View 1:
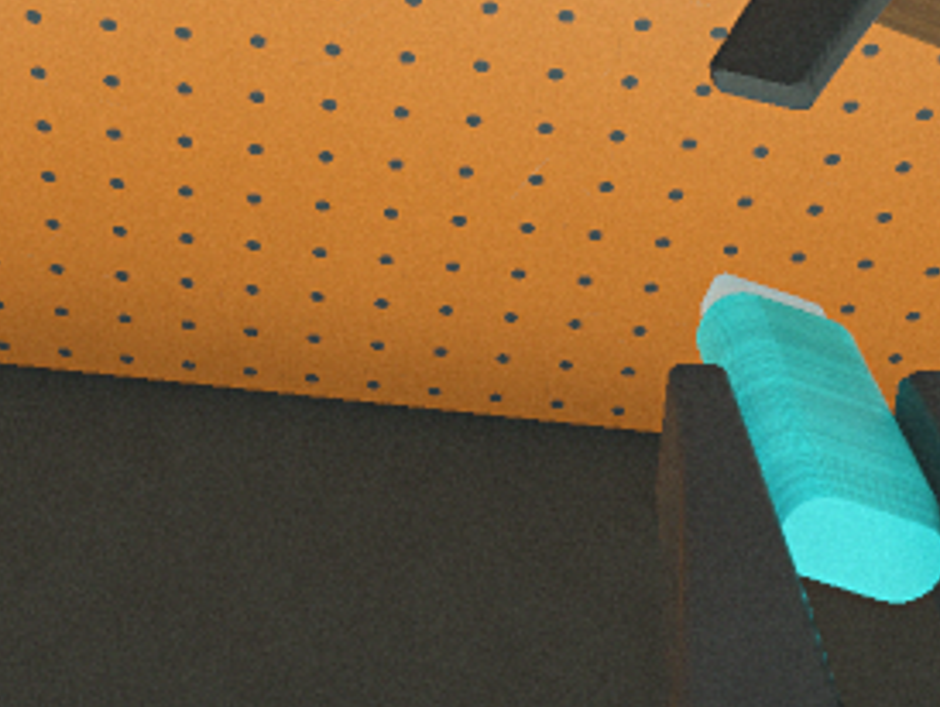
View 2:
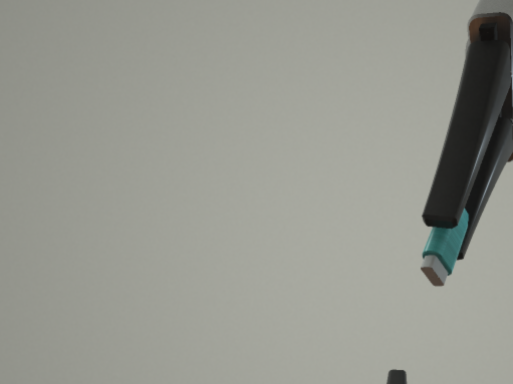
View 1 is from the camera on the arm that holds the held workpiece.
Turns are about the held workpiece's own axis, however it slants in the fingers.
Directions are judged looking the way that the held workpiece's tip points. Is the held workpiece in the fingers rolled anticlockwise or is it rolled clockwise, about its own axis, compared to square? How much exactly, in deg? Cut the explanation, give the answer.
18° clockwise
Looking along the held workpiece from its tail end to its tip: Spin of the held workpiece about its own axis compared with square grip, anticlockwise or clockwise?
Clockwise
